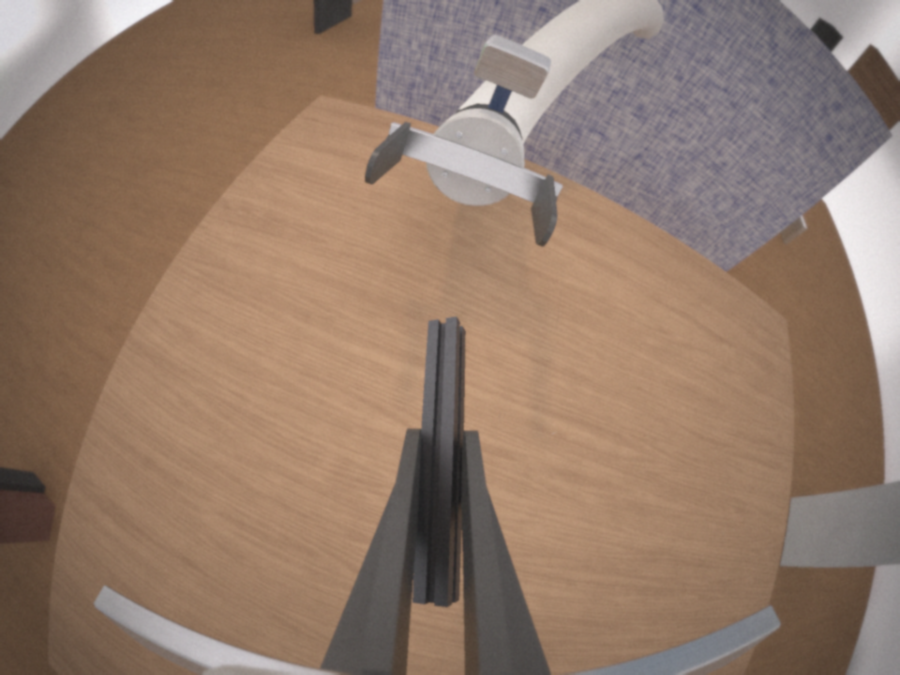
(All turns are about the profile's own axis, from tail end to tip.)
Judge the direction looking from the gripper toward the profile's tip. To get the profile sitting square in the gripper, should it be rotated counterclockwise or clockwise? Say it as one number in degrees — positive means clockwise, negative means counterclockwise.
21

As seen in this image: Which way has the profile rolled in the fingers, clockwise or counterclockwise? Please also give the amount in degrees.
Counterclockwise, 21°

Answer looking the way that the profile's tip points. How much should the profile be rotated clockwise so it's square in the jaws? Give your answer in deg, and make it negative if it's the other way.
21
